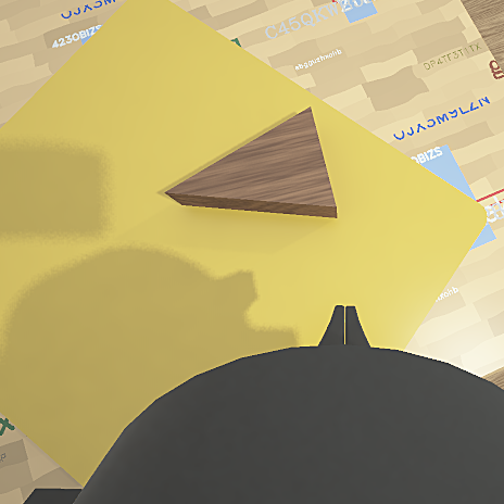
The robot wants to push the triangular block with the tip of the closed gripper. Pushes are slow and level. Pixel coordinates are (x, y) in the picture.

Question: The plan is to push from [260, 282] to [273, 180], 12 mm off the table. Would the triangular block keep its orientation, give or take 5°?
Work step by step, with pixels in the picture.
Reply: In the picture, it goes mostly up.
The center of mass is at [274, 175].
The push's line passes through the center of mass.
Pushing up, through the center of mass, slides it with almost no turn.
Answer: Yes.
